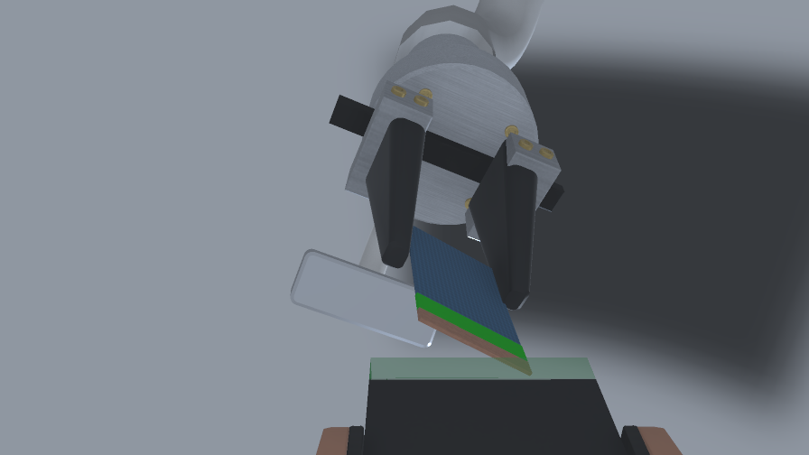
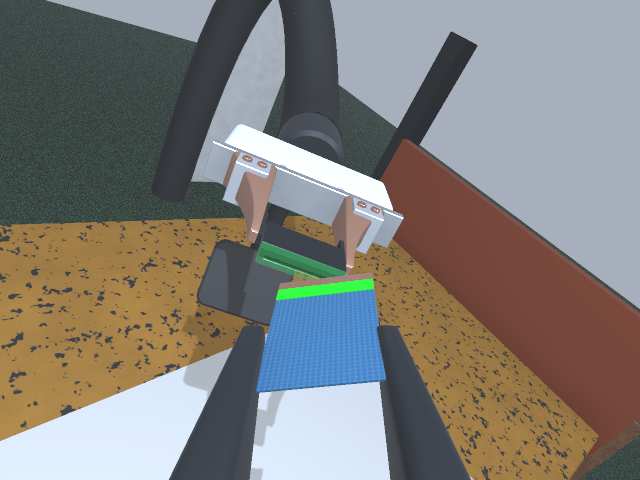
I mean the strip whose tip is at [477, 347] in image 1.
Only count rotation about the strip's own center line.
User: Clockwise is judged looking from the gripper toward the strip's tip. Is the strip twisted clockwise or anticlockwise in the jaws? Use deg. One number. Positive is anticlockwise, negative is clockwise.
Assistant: 9
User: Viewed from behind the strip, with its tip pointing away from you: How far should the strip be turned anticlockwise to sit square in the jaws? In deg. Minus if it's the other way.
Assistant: -9
